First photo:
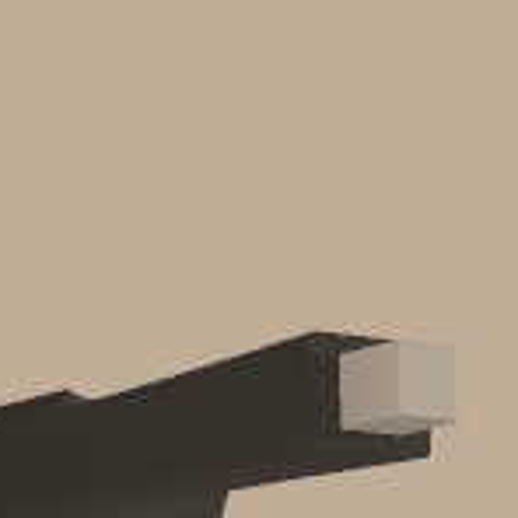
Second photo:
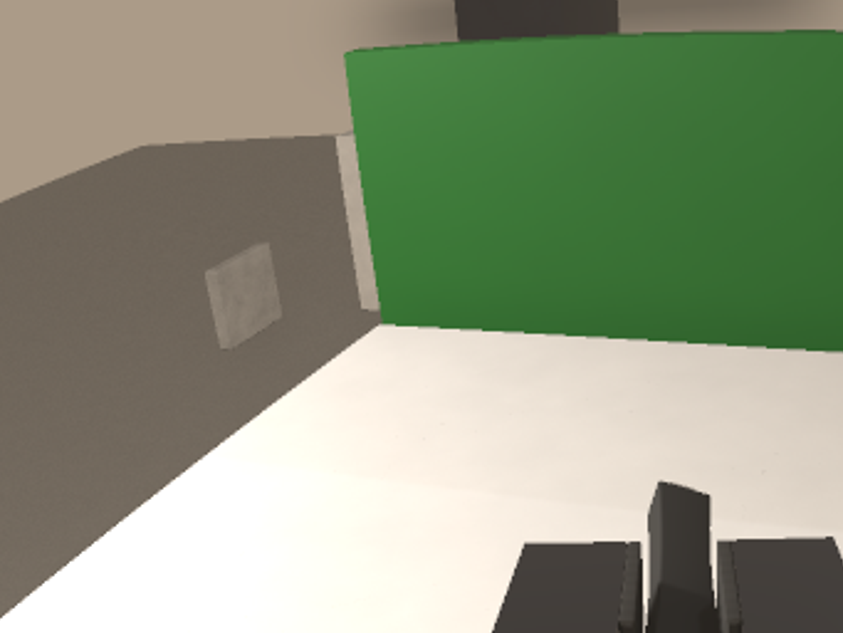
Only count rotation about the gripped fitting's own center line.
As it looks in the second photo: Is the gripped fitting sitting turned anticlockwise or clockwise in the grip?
clockwise
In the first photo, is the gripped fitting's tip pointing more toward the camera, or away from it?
toward
